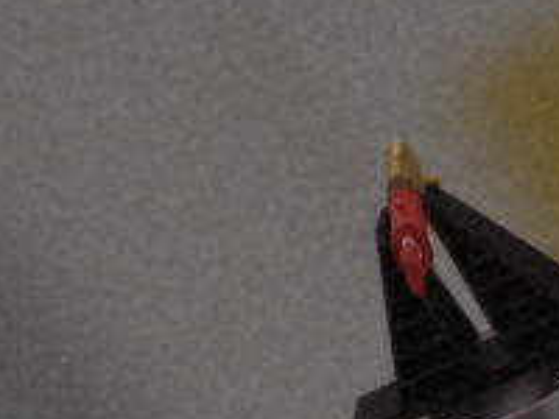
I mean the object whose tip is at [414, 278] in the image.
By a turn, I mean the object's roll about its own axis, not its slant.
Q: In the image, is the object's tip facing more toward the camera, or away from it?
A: Toward
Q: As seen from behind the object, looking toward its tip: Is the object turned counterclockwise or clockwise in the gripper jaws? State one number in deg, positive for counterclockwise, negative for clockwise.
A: 12.6
